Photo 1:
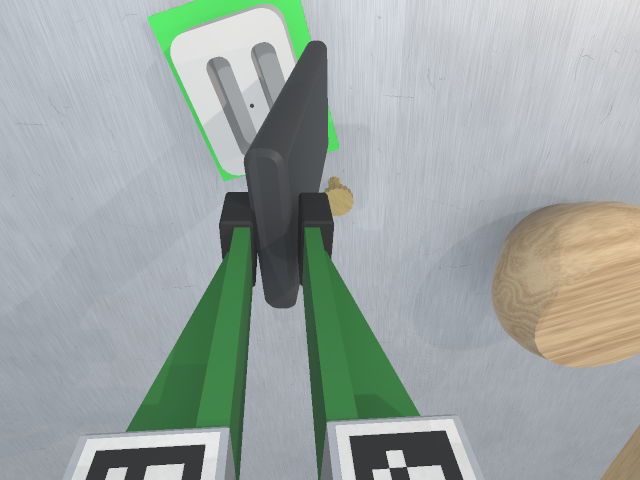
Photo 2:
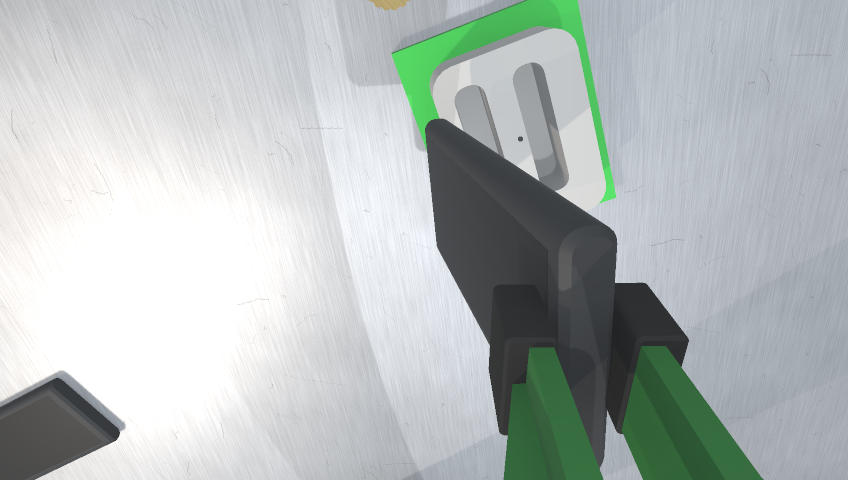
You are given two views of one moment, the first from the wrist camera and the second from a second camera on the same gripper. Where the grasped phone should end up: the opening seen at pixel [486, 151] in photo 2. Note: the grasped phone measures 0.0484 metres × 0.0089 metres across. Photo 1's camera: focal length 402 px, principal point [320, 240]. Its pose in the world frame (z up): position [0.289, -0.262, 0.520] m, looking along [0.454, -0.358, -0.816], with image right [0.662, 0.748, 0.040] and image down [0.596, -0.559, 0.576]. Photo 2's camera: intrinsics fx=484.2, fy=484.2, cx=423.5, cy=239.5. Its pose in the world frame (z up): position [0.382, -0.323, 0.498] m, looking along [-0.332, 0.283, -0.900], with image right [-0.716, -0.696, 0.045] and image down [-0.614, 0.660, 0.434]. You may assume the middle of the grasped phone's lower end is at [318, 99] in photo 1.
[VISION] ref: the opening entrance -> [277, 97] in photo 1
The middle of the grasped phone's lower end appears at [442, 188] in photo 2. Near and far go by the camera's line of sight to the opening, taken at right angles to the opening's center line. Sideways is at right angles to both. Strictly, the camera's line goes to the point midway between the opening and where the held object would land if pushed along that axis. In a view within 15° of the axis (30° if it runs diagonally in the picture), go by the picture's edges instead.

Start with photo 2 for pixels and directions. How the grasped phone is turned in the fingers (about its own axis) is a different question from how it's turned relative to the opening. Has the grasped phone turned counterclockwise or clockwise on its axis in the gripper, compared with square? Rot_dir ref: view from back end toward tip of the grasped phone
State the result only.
Counterclockwise
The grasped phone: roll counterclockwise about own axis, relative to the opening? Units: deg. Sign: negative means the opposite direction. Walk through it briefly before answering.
Across its tip, its midline runs from [434, 189] to [451, 186]
Matched to the opening, that would run from [434, 191] to [450, 184]
So it's rolled about 14° clockwise
=> -14
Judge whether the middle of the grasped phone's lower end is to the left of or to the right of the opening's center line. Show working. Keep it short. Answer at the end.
Tip at [442, 188], opening at [486, 151]
Gap along the axis ≈ 22.6 mm
Pushed straight in, it lands at [438, 168]
Its miss has a component of 51.3 px left
Scale that way ≈ 2.59 px/mm
Offset = 51.3 / 2.59 = 19.8 mm
=> Left
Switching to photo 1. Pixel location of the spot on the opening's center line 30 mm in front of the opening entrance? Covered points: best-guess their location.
[274, 117]
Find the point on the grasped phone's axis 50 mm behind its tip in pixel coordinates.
[302, 148]
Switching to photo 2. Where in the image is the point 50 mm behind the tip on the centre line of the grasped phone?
[485, 242]
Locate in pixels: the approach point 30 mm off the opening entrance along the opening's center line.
[501, 175]
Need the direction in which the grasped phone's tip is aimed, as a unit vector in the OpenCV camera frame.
[-0.18, -0.37, 0.91]
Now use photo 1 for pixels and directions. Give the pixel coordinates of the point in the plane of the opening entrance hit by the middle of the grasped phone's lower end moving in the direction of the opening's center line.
[316, 86]
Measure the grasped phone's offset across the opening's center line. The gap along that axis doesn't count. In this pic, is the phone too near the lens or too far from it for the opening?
Too near
